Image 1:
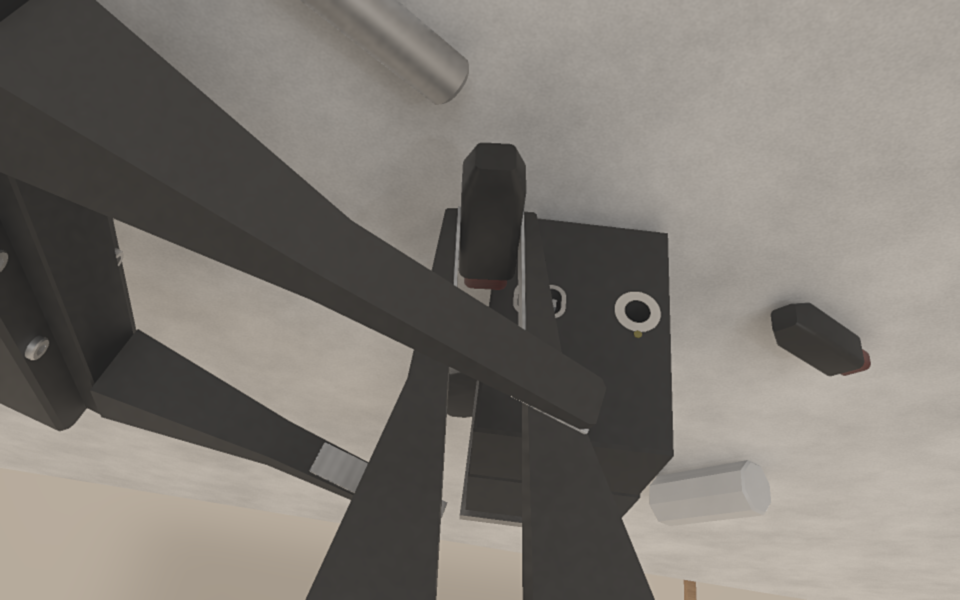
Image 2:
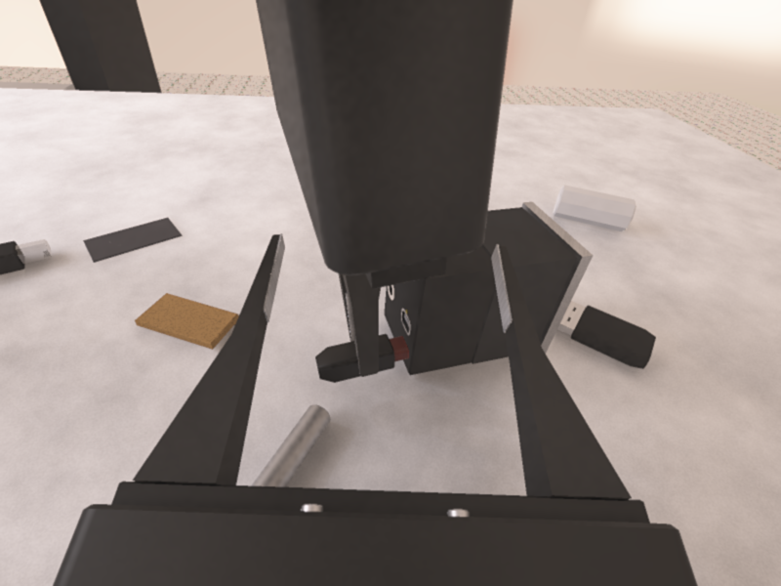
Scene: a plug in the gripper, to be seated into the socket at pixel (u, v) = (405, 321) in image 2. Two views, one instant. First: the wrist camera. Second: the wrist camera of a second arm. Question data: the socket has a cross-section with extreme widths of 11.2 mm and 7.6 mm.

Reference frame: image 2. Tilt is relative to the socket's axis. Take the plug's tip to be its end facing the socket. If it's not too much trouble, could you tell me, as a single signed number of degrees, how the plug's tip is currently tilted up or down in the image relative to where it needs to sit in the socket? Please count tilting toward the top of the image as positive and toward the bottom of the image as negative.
+3.1°
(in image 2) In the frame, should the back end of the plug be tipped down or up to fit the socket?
up
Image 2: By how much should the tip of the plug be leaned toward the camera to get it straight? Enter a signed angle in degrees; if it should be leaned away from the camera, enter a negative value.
-3.7°
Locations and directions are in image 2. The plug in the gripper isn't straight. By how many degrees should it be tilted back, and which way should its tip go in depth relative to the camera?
3.7°, tip away from the camera
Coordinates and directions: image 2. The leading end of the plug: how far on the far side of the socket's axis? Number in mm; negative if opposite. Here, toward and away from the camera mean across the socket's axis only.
-8.2
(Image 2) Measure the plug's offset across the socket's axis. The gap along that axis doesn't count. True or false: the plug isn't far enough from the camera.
True
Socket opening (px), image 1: (539, 300)
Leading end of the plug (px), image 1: (485, 278)
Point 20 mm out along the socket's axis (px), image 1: (549, 256)
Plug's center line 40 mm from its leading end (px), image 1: (495, 159)
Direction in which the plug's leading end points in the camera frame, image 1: [-0.05, 0.57, 0.82]
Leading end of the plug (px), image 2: (405, 346)
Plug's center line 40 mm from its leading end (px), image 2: (319, 367)
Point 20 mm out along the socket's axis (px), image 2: (366, 328)
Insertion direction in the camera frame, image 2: [0.96, -0.14, 0.25]
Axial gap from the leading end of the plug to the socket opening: 4.8 mm
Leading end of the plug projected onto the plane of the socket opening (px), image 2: (415, 345)
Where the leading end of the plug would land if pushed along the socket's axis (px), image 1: (484, 288)
